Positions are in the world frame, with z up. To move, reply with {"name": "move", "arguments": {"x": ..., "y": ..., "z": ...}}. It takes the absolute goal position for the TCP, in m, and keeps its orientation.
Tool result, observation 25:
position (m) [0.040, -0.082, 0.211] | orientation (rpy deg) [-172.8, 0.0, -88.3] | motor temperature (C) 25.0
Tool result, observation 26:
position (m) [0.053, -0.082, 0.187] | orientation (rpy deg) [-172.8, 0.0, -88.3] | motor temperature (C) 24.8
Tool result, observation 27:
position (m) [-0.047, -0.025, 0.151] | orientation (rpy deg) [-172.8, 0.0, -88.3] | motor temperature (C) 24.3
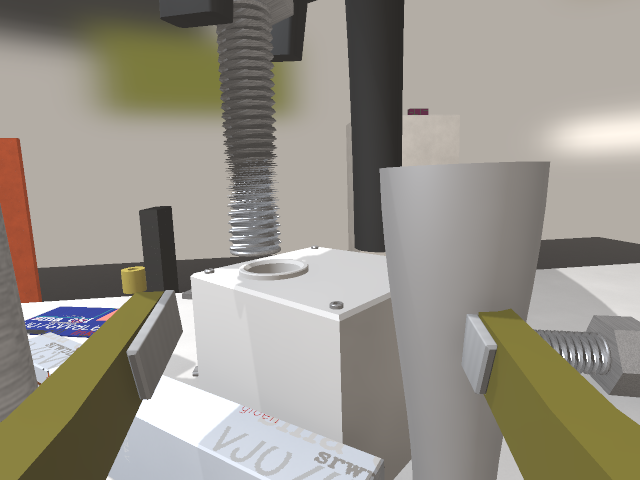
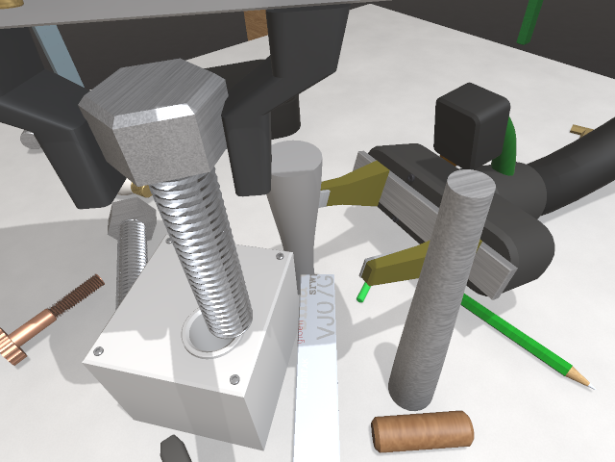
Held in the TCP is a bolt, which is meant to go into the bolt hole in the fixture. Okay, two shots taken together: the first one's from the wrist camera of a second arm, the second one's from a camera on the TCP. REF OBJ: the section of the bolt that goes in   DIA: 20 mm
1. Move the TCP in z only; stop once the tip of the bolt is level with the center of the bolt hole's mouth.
{"name": "move", "arguments": {"x": -0.047, "y": -0.025, "z": 0.144}}

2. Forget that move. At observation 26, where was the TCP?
[0.053, -0.082, 0.187]

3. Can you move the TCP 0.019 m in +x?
{"name": "move", "arguments": {"x": -0.028, "y": -0.025, "z": 0.151}}
